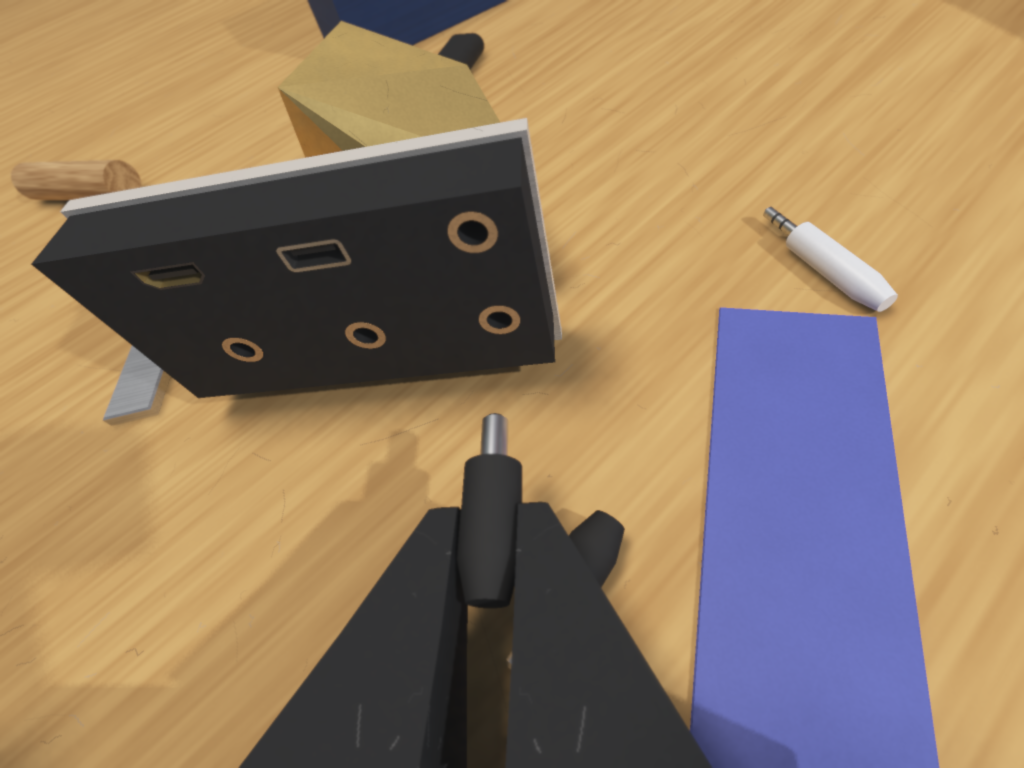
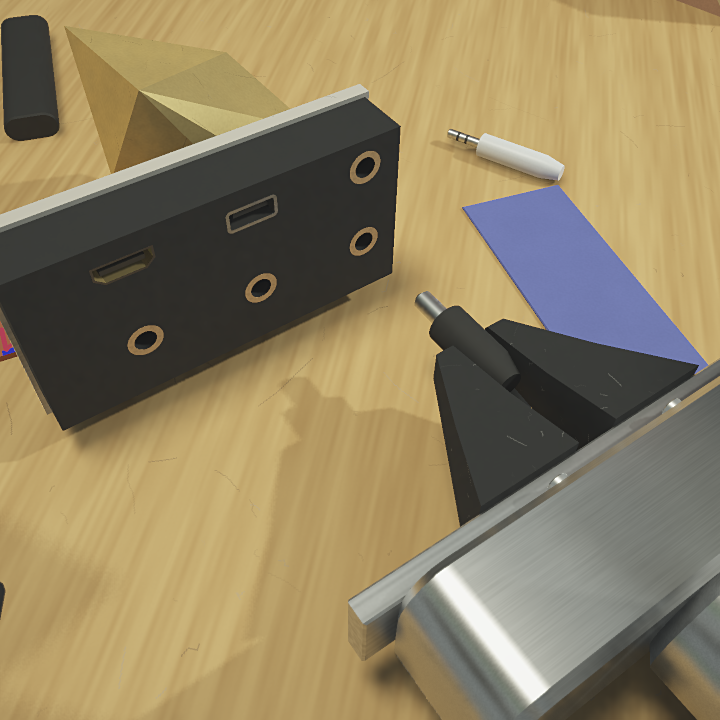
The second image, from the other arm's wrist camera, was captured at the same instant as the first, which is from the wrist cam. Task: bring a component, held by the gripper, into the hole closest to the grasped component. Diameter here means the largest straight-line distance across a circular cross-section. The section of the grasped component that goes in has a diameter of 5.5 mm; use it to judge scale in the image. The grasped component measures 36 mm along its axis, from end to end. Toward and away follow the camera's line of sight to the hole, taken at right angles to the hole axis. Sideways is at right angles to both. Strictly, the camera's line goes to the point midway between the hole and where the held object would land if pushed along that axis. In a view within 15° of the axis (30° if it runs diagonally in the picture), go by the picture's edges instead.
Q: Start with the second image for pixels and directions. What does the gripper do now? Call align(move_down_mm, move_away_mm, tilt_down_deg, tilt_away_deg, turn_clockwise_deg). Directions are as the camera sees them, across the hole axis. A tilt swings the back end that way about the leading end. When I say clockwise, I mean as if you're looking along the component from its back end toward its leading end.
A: align(0.0, 0.0, 0, 0, 0)

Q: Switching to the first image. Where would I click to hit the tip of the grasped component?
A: x=495, y=418

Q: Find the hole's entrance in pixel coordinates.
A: x=499, y=320

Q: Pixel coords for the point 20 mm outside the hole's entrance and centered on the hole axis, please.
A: x=496, y=390

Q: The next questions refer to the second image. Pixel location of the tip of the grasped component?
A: x=420, y=297

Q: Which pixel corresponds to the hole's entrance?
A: x=363, y=241

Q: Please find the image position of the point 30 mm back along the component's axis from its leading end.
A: x=493, y=369

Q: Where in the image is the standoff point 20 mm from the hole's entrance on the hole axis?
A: x=405, y=282

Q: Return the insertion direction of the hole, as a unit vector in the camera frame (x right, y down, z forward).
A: [-0.57, -0.64, 0.52]

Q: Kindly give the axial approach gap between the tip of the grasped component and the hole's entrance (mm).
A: 27 mm

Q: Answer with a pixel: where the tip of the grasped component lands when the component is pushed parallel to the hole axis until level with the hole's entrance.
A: x=363, y=241

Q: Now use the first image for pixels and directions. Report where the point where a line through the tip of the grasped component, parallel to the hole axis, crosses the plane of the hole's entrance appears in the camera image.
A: x=499, y=320
